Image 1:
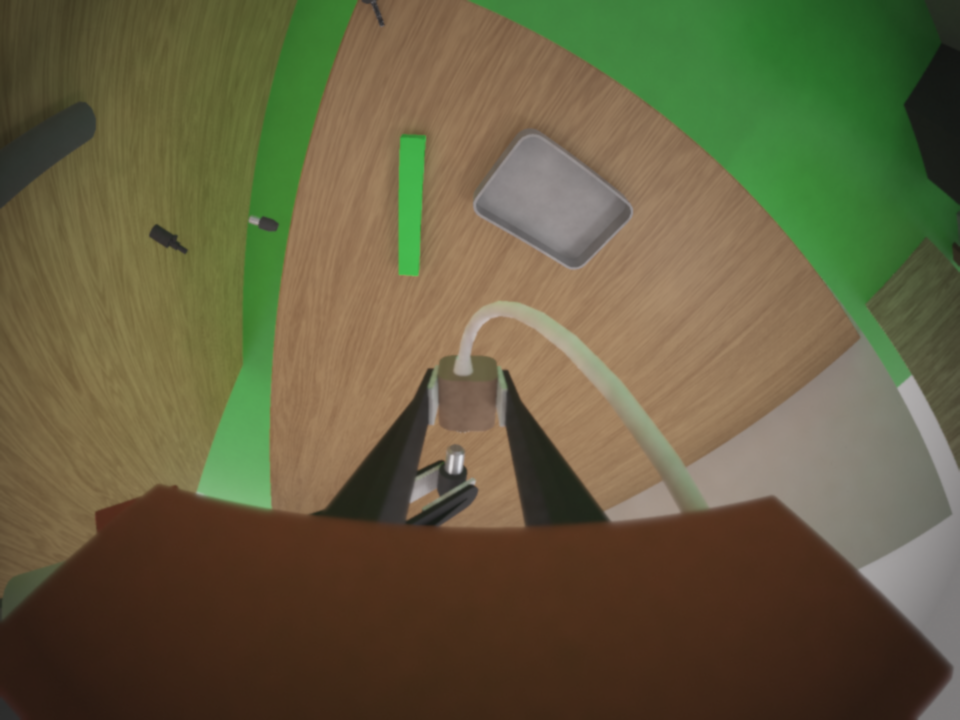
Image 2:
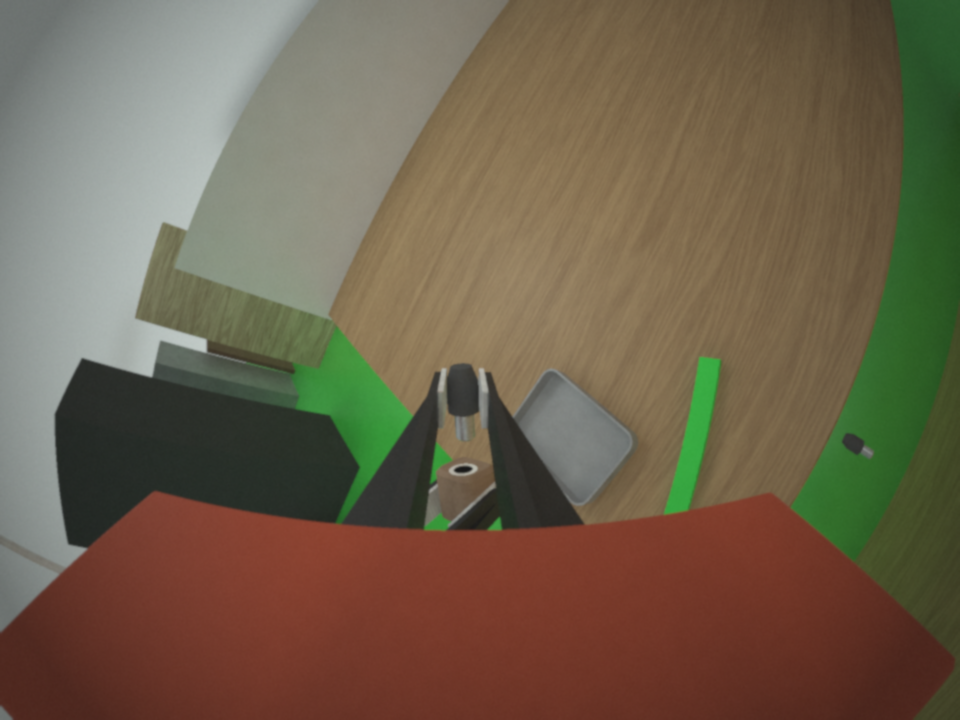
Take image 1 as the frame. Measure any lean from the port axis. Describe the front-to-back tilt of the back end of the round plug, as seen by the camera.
Leaning toward the camera
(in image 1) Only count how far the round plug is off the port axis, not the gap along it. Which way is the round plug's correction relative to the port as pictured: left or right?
Right
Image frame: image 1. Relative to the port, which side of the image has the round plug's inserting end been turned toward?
Right
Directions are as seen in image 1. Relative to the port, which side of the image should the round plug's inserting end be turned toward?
Left
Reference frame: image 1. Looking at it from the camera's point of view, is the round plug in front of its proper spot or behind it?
behind
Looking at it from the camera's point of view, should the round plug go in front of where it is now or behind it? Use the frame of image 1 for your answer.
front
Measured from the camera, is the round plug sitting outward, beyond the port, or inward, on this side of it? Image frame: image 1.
Outward
